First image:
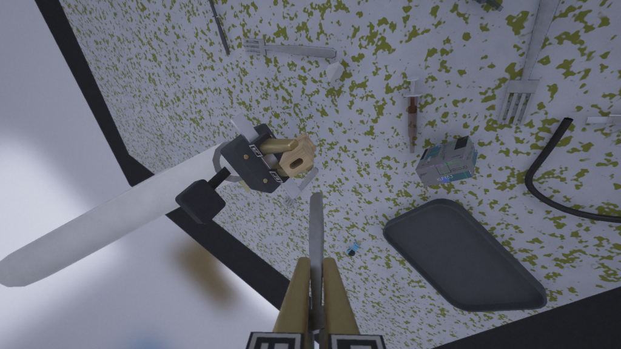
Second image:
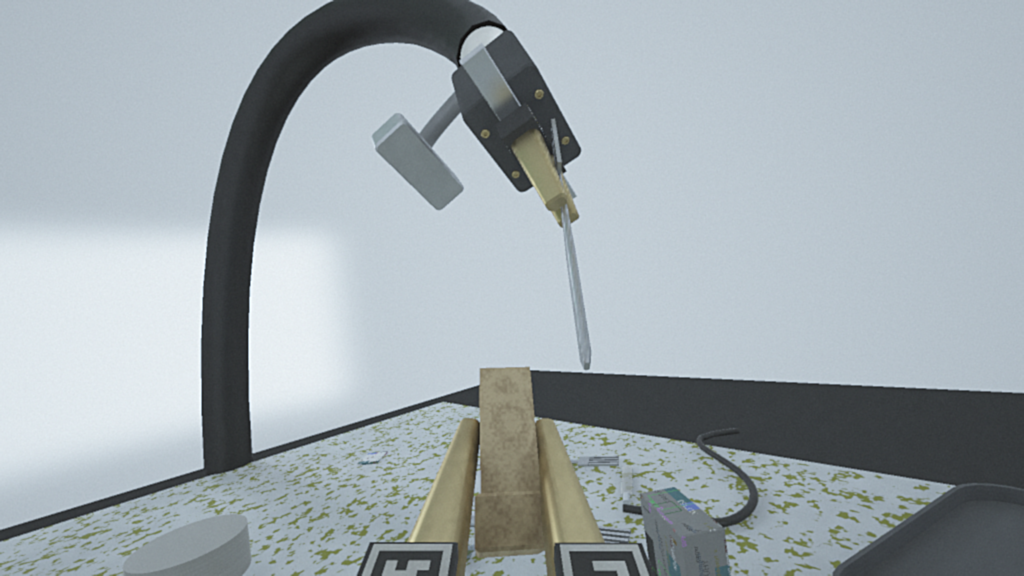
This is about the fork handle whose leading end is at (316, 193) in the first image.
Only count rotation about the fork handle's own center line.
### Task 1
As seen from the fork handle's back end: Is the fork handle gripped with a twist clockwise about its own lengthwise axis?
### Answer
No
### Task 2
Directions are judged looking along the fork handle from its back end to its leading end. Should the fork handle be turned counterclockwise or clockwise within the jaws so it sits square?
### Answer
Clockwise
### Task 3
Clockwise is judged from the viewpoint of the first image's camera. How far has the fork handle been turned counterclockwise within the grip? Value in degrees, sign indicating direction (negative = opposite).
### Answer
26
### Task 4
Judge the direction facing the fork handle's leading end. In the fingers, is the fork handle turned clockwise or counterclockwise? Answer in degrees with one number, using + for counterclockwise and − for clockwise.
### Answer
-26
